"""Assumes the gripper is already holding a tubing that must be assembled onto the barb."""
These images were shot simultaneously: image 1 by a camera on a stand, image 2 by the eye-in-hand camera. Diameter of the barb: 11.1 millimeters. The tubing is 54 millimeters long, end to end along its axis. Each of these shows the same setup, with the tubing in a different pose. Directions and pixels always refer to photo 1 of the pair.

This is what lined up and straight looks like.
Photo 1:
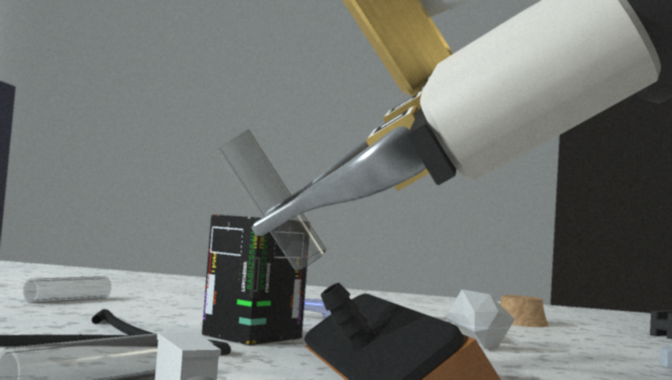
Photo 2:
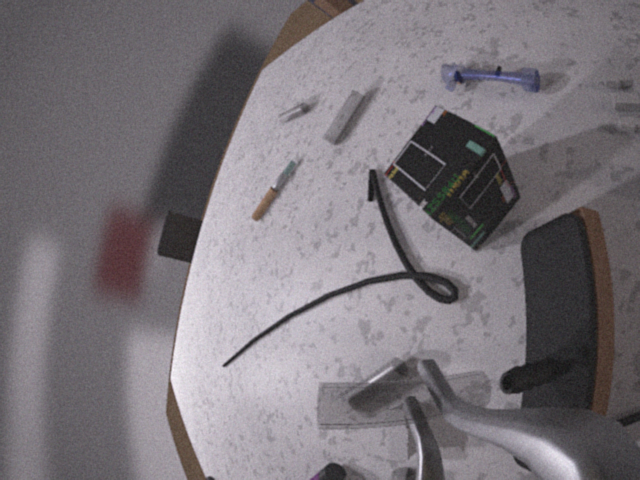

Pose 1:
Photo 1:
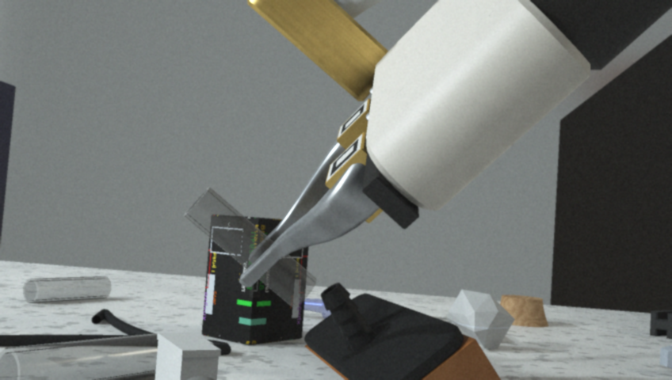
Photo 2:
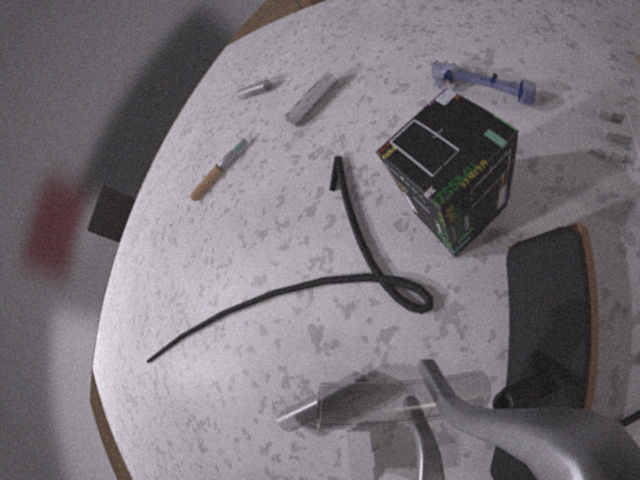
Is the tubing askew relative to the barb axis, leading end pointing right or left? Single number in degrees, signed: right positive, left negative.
16
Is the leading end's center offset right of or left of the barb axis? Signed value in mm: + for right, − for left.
-9
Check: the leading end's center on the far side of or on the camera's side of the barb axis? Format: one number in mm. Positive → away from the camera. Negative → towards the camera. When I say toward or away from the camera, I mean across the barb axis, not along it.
4
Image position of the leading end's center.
[304, 292]
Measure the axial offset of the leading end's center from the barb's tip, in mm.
4 mm

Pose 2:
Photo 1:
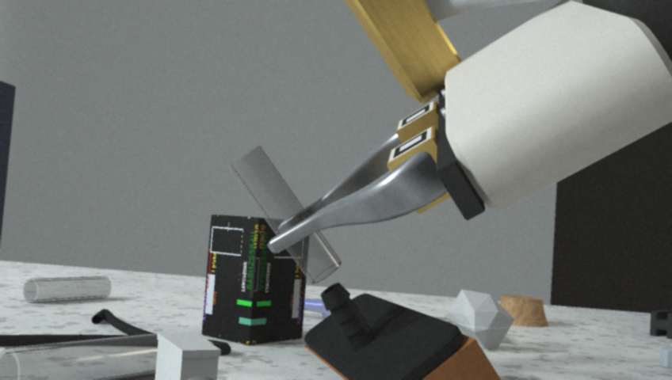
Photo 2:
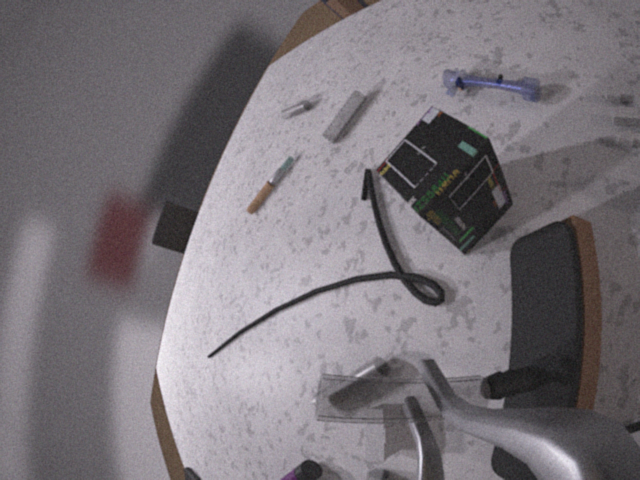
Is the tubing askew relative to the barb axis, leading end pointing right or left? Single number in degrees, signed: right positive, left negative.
2
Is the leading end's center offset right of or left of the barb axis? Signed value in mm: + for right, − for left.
2
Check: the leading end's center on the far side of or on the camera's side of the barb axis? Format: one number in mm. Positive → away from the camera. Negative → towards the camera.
-1
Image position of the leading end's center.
[326, 273]
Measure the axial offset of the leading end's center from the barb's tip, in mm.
6 mm

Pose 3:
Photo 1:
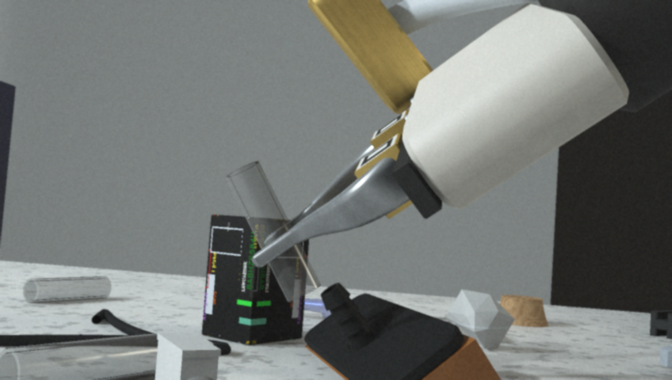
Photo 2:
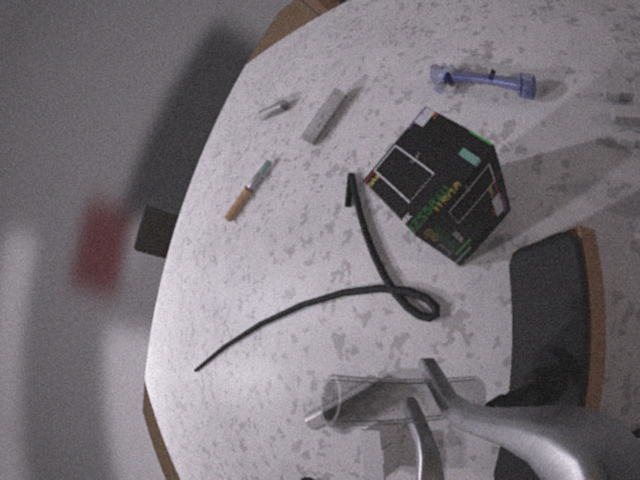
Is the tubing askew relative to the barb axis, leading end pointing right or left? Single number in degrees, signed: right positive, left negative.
-6
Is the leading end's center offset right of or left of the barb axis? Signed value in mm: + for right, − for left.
-9
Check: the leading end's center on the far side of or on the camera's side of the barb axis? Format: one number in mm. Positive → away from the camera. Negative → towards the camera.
5
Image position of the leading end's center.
[304, 293]
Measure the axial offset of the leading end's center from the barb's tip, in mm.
3 mm

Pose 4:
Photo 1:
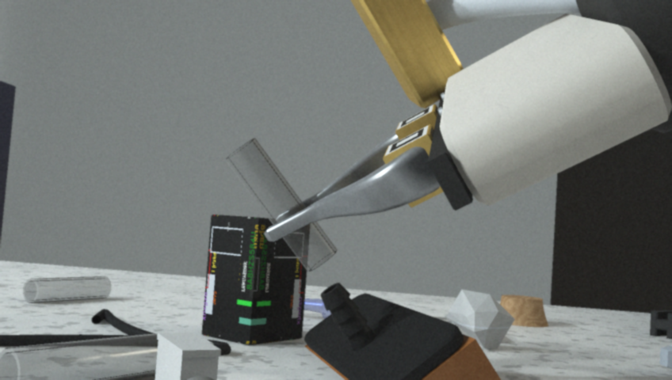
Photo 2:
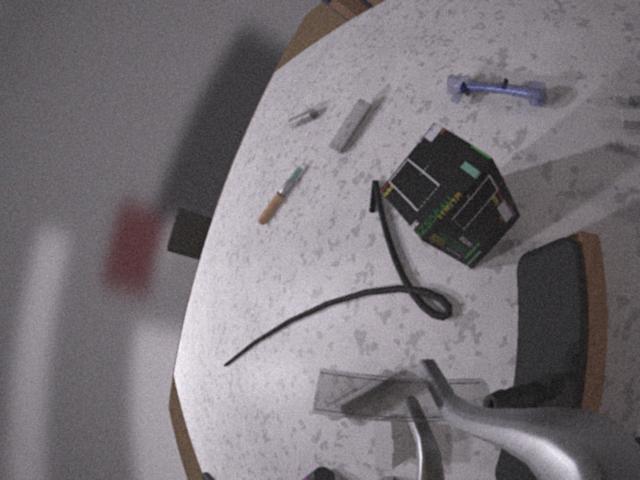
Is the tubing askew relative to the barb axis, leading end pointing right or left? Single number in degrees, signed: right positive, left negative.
3
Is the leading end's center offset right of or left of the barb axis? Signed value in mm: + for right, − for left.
4
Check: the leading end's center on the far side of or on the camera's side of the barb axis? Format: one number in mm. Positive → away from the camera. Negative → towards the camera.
6
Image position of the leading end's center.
[322, 261]
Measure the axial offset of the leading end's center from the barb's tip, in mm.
9 mm

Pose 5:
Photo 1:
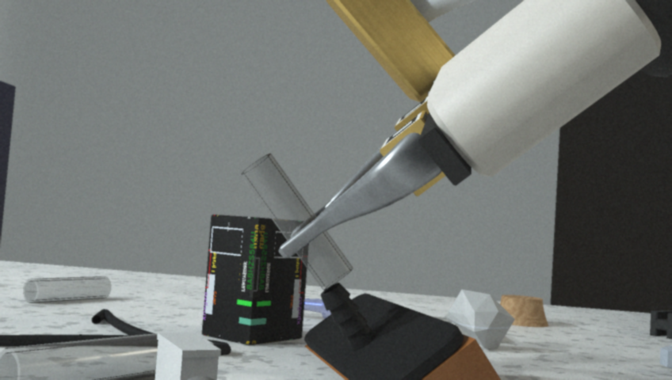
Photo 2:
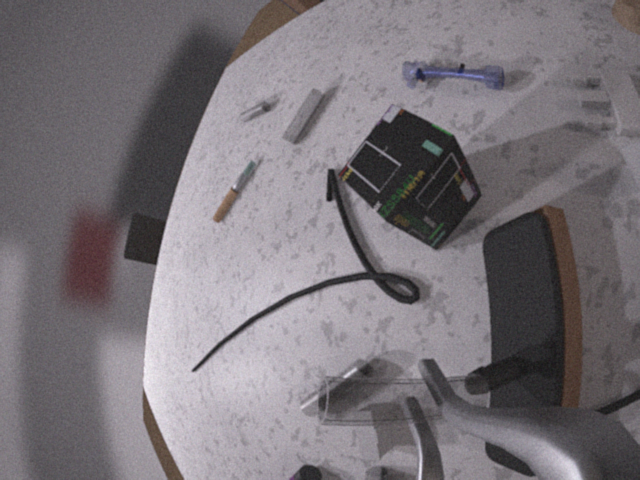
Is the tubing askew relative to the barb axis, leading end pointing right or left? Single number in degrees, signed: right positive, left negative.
3
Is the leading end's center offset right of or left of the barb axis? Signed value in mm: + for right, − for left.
5
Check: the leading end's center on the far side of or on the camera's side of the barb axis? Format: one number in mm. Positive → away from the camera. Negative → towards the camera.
-2
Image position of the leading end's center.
[338, 279]
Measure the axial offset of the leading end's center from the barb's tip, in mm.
2 mm
